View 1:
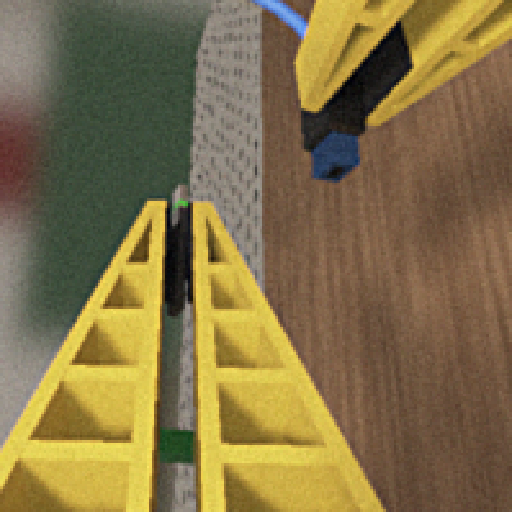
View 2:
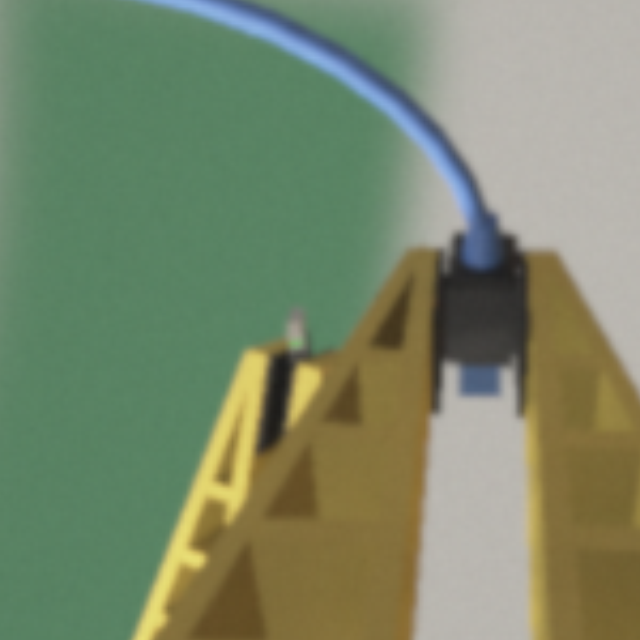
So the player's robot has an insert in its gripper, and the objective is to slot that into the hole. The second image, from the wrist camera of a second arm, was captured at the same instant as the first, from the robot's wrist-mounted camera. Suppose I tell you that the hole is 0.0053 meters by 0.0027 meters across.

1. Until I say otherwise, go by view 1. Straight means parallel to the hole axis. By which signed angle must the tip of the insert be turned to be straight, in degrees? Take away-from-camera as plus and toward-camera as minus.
-2°
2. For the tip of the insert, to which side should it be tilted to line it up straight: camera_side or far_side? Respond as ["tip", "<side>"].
["tip", "camera_side"]
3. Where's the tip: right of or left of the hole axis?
Left
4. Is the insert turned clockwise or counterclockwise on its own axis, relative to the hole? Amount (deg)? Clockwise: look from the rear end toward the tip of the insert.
Hard to tell from this view: somewhere between 28 degrees clockwise and 15 degrees counterclockwise. A closer look or another angle would help.
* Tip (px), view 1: (181, 189)
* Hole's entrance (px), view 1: (336, 172)
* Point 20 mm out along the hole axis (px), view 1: (342, 256)
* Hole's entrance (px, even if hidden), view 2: (480, 376)
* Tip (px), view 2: (295, 314)
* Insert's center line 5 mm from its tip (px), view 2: (298, 337)
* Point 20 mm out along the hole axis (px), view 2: (479, 459)
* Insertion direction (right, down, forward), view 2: [0.01, -0.71, -0.70]
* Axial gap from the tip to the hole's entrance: 2.7 mm
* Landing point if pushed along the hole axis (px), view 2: (293, 303)
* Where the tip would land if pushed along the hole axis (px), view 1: (181, 179)
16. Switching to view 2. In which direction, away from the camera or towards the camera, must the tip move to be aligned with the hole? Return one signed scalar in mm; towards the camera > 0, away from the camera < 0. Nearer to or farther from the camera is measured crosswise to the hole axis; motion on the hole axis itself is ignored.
19.9
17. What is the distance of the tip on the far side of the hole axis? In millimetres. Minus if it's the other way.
19.9
